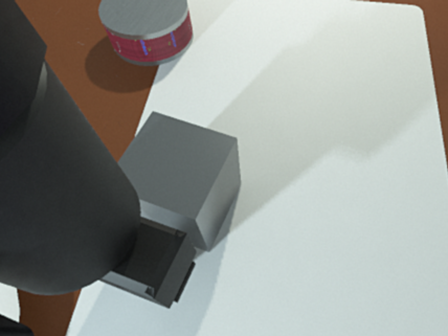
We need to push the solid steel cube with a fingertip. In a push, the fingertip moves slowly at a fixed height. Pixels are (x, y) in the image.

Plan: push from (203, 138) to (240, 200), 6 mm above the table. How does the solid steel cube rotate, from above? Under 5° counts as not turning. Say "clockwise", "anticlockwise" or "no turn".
clockwise
